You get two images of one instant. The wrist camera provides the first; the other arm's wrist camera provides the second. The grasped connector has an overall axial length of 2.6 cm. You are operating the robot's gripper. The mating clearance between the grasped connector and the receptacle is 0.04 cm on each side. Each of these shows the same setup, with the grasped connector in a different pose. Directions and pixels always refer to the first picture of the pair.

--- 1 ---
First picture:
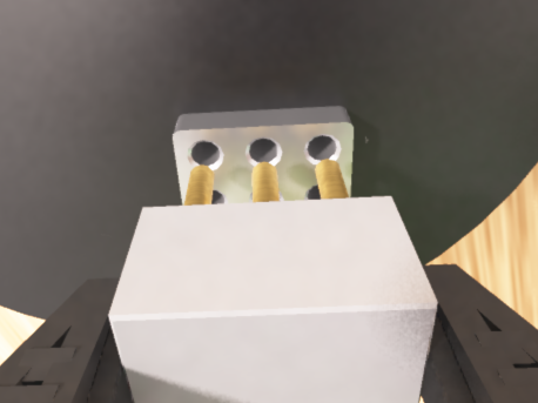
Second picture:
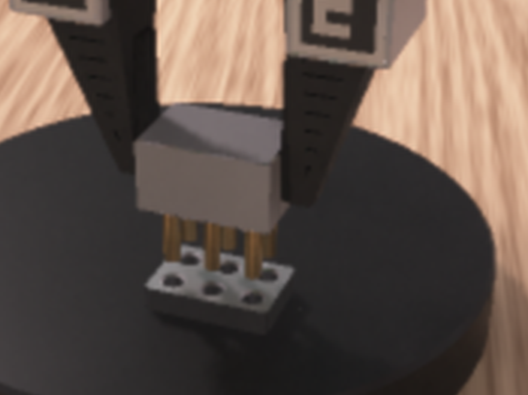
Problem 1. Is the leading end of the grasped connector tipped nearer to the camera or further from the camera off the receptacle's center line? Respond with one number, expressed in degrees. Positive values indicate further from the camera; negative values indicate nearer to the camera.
0
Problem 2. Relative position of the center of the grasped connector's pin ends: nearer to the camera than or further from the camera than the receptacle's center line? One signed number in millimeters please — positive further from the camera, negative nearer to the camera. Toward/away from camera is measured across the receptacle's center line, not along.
0
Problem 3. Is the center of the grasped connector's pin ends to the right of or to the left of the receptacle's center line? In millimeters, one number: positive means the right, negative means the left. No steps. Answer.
0
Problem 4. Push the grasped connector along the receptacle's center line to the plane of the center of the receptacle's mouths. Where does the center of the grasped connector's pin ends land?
(264, 177)

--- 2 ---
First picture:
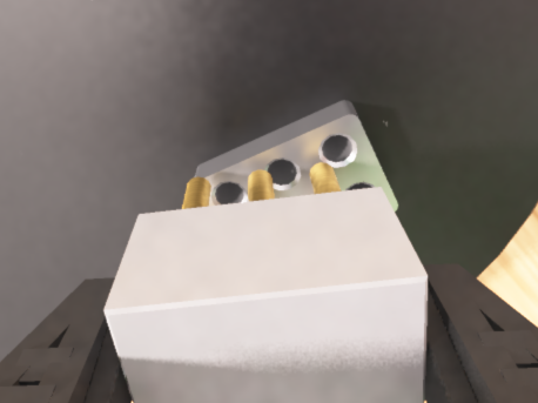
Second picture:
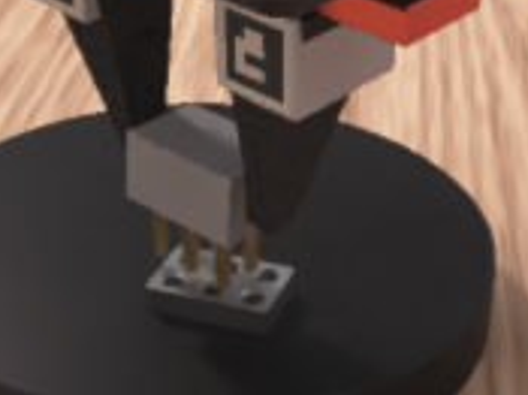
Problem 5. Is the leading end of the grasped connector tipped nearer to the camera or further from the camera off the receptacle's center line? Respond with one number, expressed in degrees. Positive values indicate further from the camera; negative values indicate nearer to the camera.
1
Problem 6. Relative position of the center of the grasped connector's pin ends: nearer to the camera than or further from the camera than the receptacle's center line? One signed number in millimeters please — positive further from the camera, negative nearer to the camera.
0
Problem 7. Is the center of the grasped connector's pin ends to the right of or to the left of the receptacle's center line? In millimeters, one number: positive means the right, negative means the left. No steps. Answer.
-4
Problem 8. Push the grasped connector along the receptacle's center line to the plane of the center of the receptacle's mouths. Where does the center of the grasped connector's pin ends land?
(263, 198)

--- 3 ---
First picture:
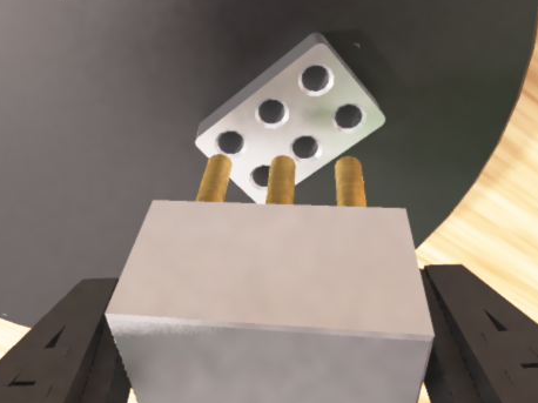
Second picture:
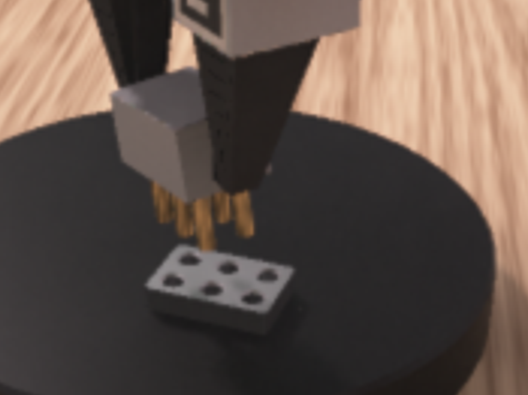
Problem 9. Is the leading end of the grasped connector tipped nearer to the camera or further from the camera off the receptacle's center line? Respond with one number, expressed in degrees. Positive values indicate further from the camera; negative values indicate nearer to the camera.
-4
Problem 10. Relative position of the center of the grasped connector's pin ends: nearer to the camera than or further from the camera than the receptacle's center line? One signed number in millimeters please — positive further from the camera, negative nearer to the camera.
2
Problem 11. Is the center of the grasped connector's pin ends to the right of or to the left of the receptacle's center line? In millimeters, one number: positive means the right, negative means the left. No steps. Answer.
-2
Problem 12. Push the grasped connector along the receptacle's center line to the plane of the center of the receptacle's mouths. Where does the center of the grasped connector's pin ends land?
(279, 145)

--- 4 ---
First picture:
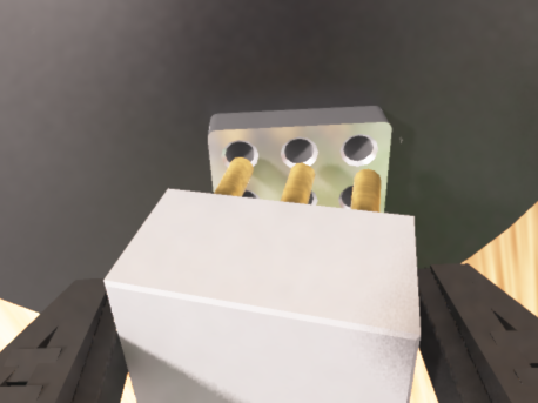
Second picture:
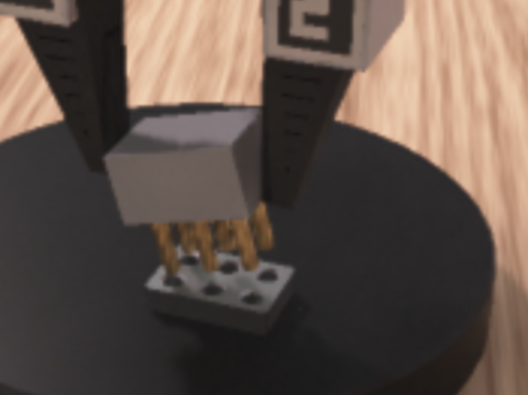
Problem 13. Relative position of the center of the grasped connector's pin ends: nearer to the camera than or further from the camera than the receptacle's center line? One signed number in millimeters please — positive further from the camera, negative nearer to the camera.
0
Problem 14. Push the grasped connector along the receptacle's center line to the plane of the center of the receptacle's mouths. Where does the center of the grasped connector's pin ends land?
(299, 179)
